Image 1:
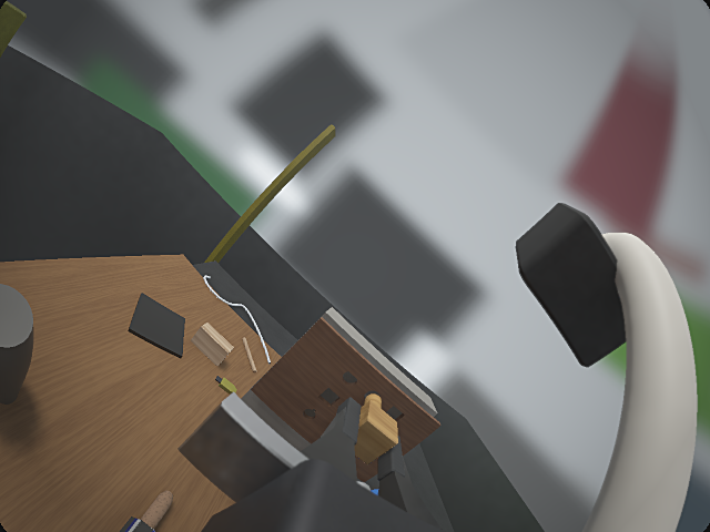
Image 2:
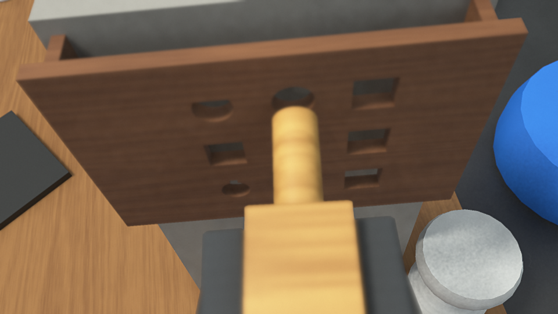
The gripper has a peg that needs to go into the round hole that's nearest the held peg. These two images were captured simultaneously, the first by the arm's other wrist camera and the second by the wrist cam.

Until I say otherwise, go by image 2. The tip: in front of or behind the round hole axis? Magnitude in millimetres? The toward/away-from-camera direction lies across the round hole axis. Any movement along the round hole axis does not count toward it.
In front, 1 mm
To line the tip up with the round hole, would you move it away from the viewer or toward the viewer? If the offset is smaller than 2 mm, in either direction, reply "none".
none
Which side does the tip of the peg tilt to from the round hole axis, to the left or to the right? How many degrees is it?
Right, 2°
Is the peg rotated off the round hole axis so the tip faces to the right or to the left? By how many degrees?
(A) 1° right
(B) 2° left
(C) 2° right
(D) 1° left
C
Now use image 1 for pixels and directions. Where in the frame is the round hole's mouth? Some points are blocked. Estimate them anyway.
(372, 397)
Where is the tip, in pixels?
(373, 401)
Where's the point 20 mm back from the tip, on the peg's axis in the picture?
(370, 419)
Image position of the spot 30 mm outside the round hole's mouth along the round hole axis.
(371, 425)
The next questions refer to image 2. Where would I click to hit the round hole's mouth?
(293, 101)
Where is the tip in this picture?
(294, 120)
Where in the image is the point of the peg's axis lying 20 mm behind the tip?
(299, 212)
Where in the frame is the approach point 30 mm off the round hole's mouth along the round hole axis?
(306, 237)
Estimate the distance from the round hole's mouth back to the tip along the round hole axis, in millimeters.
6 mm
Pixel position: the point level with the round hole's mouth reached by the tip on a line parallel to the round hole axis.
(292, 98)
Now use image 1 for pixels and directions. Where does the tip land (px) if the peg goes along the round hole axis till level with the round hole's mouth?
(373, 396)
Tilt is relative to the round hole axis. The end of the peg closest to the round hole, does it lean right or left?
It leans right.
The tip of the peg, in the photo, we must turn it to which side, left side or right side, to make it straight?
left
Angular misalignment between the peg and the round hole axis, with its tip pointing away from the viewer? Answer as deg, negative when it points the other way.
1
